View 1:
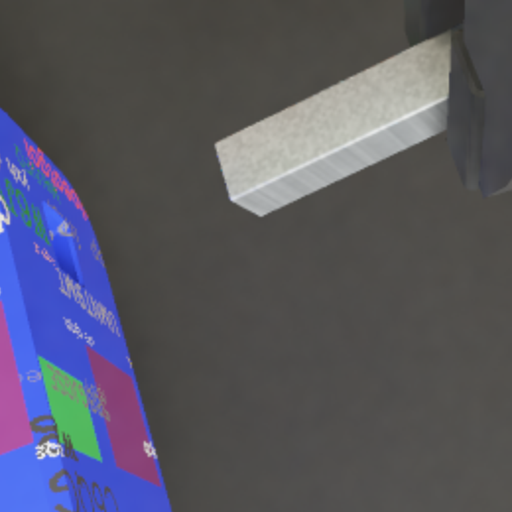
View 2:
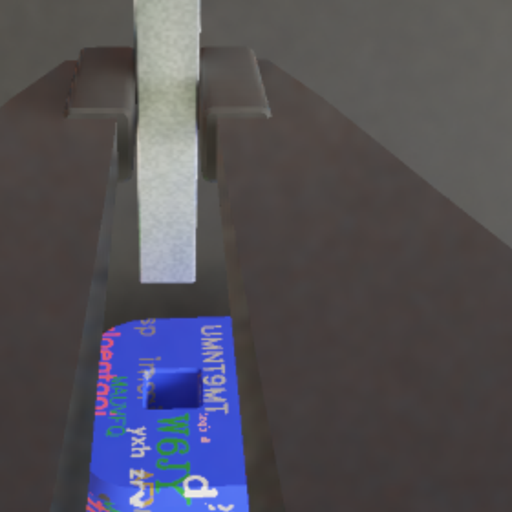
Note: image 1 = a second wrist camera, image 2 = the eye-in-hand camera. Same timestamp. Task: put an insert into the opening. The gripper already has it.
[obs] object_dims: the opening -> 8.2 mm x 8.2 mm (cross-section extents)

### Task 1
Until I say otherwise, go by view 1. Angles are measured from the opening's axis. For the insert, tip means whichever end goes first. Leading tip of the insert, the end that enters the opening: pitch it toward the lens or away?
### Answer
Toward the lens

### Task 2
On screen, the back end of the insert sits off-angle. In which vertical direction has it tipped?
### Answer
Up

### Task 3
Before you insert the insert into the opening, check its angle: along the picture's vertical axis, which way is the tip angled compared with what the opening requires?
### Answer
Down

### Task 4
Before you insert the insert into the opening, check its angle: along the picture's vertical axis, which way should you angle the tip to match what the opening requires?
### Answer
Up
